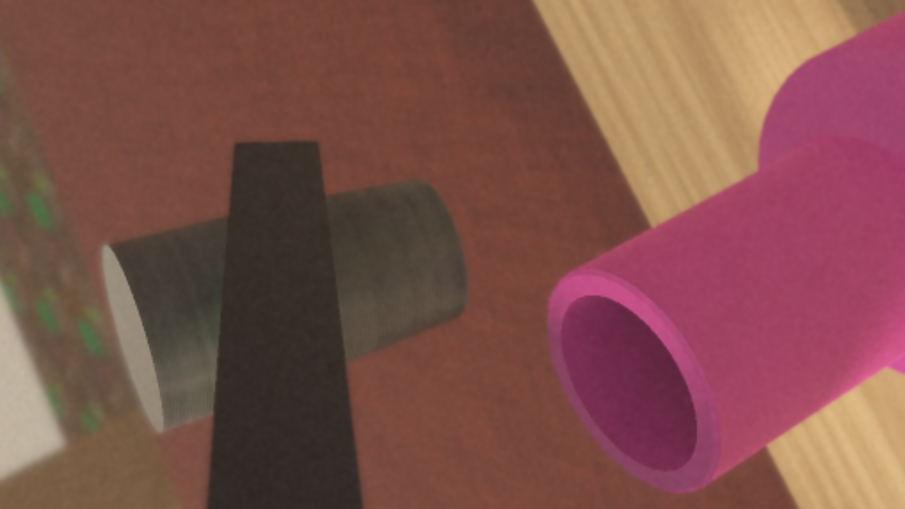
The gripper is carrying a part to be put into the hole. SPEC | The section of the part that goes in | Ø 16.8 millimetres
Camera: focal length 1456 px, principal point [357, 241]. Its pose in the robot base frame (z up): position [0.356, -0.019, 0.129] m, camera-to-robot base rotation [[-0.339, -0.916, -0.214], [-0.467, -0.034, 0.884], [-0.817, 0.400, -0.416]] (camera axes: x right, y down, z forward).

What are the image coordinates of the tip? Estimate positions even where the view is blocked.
[434, 248]
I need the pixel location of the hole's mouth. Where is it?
[626, 383]
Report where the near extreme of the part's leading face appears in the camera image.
[456, 229]
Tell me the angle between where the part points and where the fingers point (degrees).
70°
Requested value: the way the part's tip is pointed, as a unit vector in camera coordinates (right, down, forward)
[0.92, -0.27, 0.30]
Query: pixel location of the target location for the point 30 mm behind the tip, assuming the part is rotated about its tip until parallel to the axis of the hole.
[164, 385]
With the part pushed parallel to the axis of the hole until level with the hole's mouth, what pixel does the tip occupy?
[460, 235]
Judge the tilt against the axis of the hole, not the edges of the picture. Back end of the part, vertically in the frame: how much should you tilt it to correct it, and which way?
10°, down
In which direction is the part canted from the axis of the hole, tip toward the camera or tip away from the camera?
toward
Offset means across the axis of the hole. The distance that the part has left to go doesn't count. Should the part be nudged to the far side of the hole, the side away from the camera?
No
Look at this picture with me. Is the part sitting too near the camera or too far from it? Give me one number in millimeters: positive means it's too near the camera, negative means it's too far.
-13.4 mm
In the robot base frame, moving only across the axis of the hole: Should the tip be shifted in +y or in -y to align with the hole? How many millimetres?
-y, 19.1 mm
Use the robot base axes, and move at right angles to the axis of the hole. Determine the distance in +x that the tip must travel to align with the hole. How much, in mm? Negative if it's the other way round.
-13.6
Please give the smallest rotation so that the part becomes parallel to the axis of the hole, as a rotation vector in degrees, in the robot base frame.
[9, -7, 0]
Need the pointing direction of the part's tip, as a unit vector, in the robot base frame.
[-0.13, -0.16, -0.98]
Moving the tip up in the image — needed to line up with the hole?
no
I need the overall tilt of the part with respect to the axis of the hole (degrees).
12°
